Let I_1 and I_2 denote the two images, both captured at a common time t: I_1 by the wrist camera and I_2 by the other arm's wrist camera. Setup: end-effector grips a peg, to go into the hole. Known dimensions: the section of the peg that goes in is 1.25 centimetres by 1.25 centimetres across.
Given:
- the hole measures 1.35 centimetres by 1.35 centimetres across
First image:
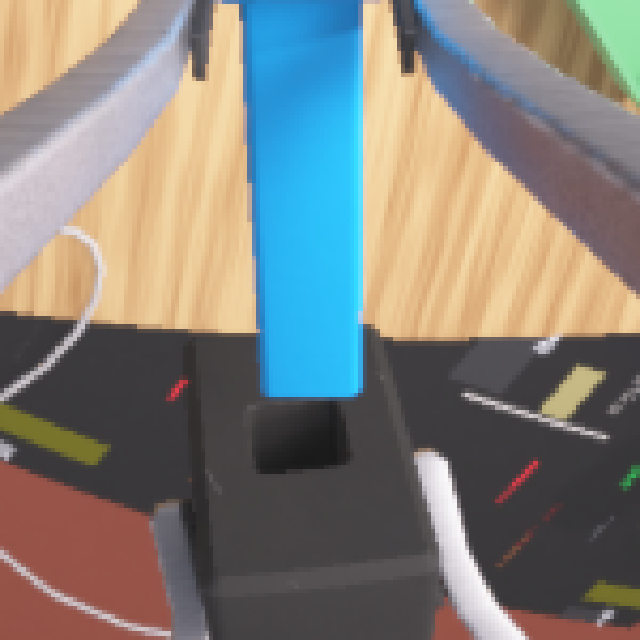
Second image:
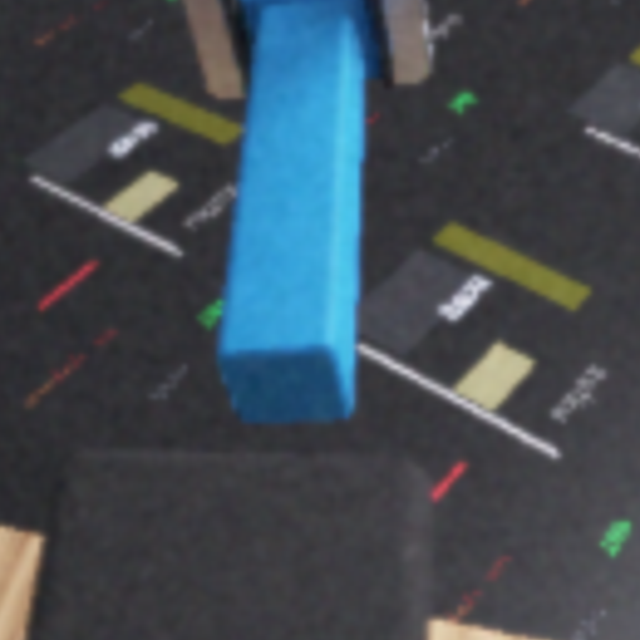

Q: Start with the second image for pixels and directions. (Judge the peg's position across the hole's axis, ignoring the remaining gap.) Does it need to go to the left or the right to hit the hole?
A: left
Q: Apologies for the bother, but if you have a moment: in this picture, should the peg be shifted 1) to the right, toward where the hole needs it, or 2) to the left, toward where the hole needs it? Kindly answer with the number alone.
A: 2
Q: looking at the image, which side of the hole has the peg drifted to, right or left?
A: right
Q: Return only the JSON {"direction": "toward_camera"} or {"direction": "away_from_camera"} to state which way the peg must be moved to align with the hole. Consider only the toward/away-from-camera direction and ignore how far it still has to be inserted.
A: {"direction": "away_from_camera"}
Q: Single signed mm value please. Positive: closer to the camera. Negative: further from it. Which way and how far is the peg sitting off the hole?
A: 5.7
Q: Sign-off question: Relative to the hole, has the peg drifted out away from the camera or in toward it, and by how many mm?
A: In toward the camera, 5.7 mm
